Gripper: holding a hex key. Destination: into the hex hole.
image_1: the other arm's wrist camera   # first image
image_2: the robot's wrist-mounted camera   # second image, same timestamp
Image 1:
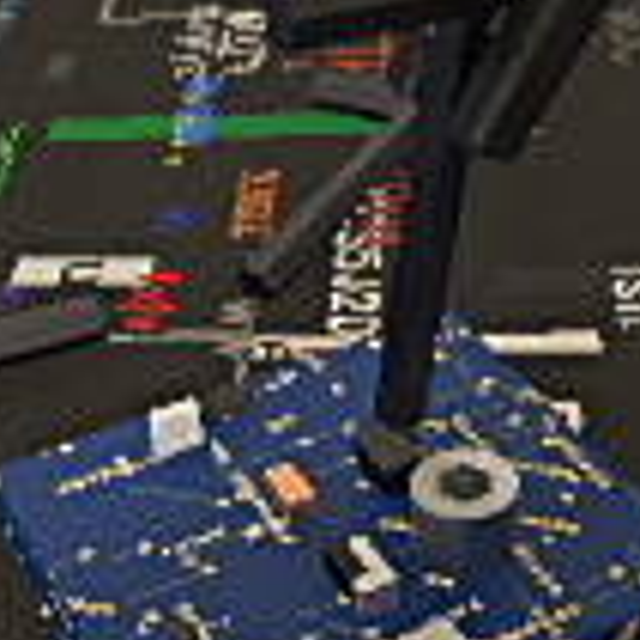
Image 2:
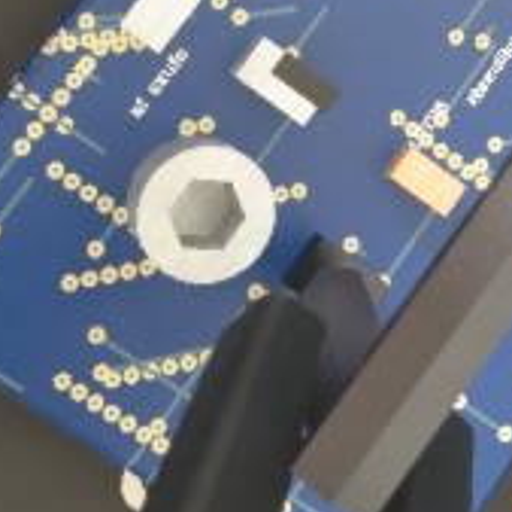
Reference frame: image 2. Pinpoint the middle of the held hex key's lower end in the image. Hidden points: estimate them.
(336, 299)

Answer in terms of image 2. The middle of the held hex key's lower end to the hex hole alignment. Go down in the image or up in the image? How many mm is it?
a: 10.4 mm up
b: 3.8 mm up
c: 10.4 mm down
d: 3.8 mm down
a

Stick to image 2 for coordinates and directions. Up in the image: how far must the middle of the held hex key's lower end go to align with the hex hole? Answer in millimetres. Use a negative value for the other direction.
10.4

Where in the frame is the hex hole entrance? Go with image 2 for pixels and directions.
(207, 214)

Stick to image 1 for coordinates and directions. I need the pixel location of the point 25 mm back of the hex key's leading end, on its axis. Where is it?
(419, 281)

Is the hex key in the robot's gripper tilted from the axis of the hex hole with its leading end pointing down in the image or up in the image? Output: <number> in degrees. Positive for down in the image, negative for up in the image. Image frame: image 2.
3

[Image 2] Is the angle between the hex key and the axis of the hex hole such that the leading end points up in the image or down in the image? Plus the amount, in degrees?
3° down

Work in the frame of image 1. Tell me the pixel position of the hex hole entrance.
(464, 483)

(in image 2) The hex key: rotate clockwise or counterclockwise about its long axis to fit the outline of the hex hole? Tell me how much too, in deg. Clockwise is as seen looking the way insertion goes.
0°

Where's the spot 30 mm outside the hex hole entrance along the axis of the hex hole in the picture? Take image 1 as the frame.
(461, 303)

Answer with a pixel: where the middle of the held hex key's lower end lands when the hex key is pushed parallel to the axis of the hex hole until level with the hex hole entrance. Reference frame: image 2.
(334, 298)

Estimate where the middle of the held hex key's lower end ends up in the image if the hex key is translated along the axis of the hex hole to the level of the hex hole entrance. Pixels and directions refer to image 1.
(399, 417)

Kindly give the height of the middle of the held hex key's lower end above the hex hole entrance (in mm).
0.8

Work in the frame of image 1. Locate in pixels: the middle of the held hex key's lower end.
(399, 412)

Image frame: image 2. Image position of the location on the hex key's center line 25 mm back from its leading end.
(343, 338)

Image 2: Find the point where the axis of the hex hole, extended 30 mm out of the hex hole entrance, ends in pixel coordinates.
(253, 261)

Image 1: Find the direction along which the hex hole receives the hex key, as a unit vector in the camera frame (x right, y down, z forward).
[0.02, 0.79, 0.61]

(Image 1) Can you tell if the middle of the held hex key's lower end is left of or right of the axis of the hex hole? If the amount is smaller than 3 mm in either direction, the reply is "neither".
Left
